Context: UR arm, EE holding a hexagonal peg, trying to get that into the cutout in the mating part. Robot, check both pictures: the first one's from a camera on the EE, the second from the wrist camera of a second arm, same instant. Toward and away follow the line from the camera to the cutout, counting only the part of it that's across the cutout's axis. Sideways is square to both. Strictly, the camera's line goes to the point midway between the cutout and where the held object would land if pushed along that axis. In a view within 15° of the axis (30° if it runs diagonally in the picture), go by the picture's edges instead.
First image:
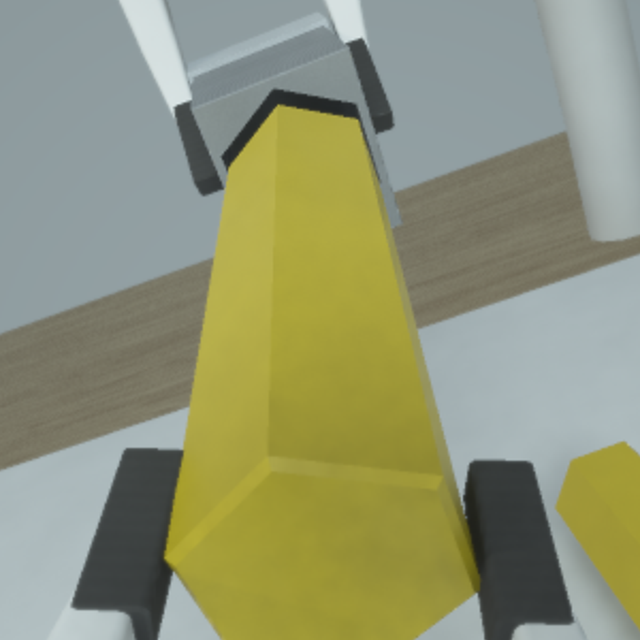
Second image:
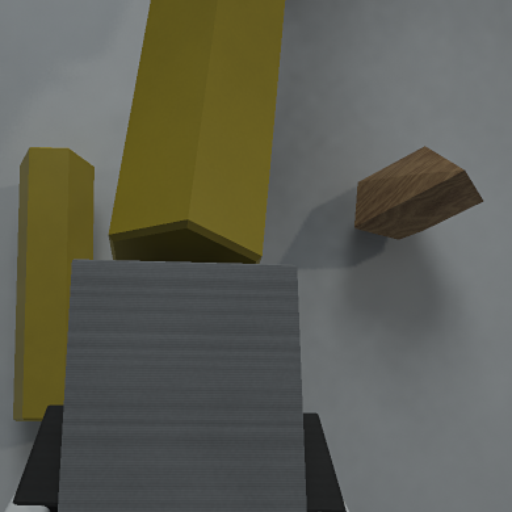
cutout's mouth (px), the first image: [302, 170]
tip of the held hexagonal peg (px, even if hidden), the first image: [306, 178]
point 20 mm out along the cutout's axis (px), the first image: [311, 189]
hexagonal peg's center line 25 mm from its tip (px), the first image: [308, 215]
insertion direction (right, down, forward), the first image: [-0.14, -0.52, 0.84]
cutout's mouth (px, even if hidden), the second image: [182, 308]
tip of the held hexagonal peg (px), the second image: [183, 271]
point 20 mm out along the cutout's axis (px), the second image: [183, 233]
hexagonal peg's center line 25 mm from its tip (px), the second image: [194, 186]
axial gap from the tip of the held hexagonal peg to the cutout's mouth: 10 mm
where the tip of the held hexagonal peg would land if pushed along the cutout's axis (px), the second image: [182, 307]
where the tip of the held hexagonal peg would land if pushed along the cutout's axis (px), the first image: [302, 169]
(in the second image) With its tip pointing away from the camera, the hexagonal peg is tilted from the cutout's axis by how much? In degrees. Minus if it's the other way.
-3.2
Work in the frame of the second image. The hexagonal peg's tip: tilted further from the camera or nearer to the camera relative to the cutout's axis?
nearer
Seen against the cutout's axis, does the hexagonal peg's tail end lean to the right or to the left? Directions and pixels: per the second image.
right
